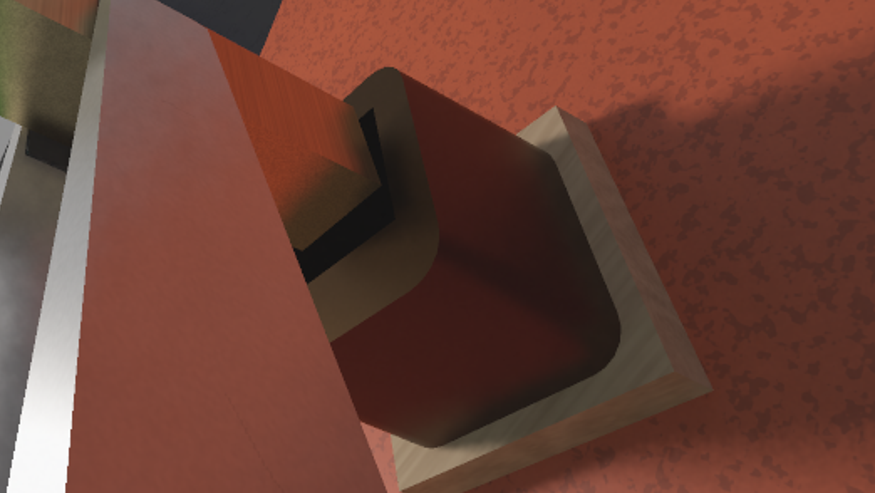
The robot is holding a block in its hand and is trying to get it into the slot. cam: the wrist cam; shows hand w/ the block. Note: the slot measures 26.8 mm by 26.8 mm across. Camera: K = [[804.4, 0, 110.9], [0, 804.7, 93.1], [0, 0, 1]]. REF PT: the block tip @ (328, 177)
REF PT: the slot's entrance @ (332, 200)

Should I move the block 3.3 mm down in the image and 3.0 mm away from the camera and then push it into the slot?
No. Swing the block's tail end 5.1° away from the camera, pivoting on its tip. Roll it 5.0° clockwise, as seen from its tail end. Then make that move, and push it straight in.
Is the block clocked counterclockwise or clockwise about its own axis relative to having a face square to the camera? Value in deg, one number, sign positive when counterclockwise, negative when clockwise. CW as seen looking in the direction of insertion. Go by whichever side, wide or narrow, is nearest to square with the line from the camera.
-33.6
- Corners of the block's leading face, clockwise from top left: (284, 171), (353, 107), (381, 185), (302, 251)
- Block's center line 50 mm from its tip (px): (88, 59)
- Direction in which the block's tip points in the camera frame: [0.85, 0.41, 0.34]
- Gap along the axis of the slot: 4.6 mm
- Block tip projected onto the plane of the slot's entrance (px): (349, 188)
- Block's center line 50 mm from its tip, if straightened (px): (82, 56)
